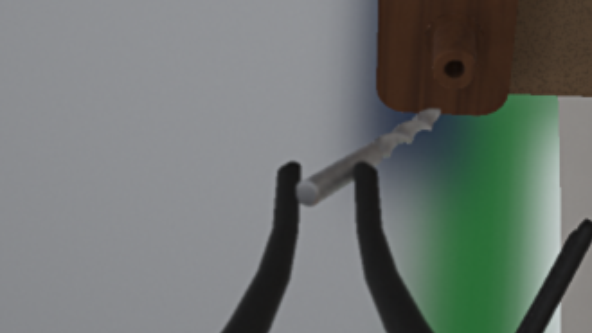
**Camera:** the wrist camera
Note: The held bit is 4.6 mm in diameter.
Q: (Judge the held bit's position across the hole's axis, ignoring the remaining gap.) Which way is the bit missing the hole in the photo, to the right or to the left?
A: It's missing it to the left.
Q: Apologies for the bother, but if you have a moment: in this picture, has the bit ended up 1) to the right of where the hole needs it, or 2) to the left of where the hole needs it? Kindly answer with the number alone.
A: 2
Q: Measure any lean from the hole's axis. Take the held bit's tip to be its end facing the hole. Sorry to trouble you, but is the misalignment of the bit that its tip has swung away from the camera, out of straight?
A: Yes
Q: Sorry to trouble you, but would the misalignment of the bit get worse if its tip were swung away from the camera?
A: Yes
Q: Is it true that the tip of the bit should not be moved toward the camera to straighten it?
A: No
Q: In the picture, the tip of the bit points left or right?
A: right
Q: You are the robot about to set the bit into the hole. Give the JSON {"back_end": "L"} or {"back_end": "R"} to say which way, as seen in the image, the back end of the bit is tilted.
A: {"back_end": "L"}
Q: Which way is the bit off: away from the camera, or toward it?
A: toward
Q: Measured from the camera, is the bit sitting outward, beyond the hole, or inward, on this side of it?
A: Inward
